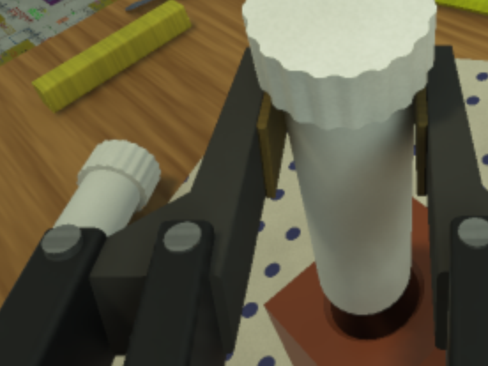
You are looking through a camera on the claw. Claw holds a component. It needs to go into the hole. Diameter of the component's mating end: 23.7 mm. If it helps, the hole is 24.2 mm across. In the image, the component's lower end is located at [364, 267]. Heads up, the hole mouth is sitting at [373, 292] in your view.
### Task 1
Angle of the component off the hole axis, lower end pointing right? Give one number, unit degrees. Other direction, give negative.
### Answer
-5
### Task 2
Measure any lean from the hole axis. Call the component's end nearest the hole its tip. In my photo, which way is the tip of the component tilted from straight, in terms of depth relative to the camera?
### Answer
Away from the camera
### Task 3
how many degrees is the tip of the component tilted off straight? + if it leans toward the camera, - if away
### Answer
-19°
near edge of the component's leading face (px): [377, 308]
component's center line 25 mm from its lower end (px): [360, 225]
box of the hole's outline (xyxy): [329, 253, 418, 335]
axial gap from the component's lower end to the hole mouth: 1.04 cm
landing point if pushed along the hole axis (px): [373, 292]
